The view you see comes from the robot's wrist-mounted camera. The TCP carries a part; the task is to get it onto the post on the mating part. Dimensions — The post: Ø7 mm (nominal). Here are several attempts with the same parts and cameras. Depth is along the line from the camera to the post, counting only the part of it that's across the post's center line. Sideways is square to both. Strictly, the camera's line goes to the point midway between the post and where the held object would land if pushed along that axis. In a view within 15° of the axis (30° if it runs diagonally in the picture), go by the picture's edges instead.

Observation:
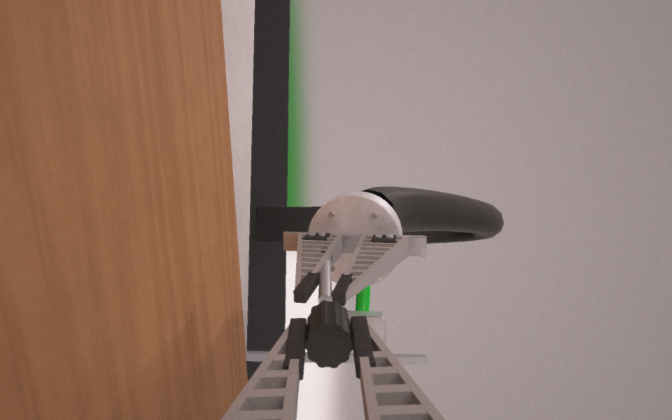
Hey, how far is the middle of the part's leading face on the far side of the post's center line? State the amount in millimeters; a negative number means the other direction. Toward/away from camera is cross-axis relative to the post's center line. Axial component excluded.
+0.5
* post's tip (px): (325, 301)

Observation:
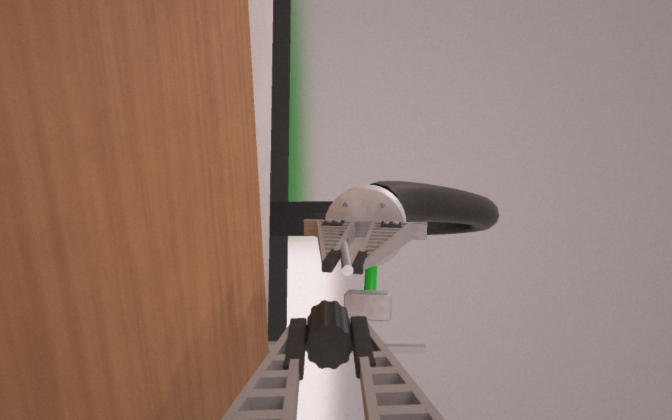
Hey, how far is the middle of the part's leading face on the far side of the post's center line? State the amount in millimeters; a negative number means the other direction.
-2.4
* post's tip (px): (347, 270)

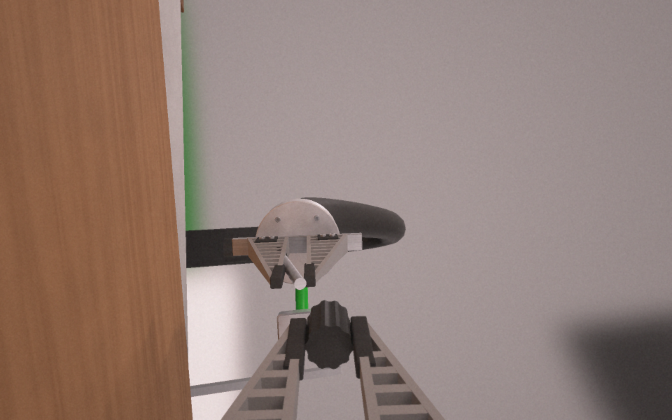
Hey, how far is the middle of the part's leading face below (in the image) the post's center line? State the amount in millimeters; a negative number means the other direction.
0.0
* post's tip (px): (300, 283)

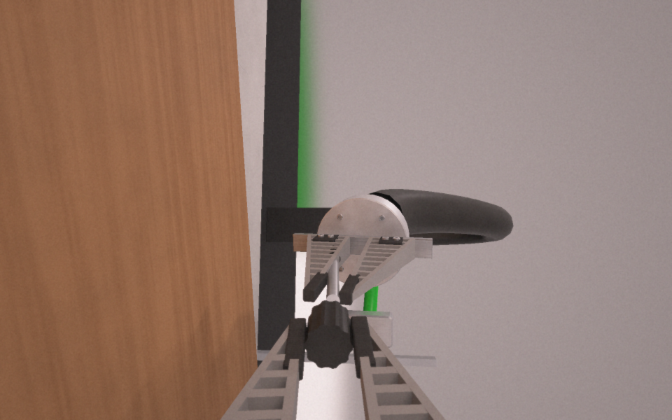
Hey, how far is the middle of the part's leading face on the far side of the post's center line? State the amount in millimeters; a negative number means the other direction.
-2.7
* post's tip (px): (332, 300)

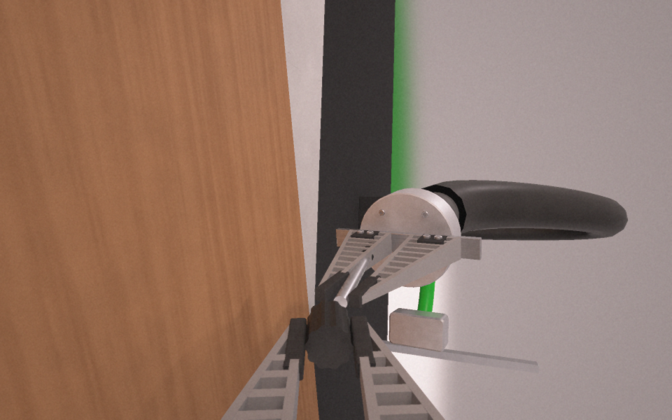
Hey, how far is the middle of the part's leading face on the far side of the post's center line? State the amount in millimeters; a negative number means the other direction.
-2.3
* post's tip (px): (340, 302)

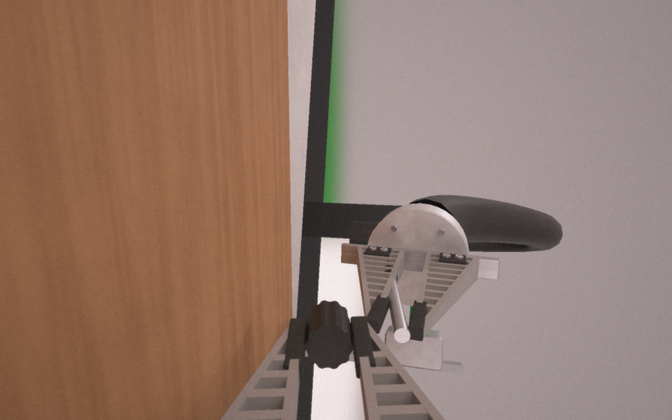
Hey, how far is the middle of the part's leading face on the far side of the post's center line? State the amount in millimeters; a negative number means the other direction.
-8.9
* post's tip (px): (402, 335)

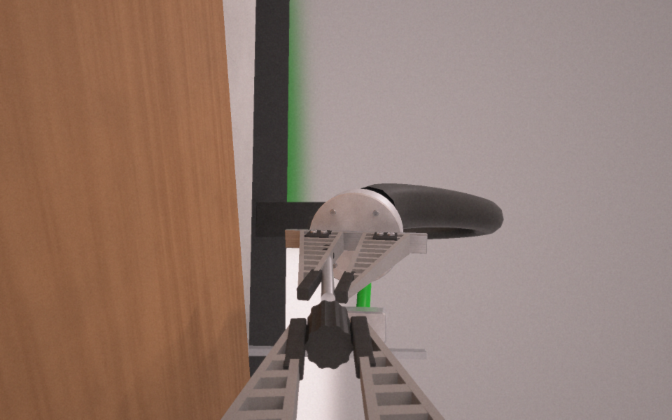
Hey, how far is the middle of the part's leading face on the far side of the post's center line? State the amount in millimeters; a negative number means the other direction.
0.0
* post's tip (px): (328, 299)

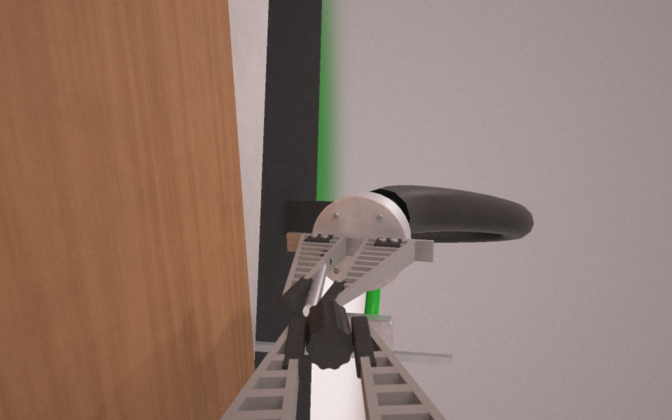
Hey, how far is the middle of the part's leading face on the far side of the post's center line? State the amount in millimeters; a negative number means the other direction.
-2.8
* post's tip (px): (310, 311)
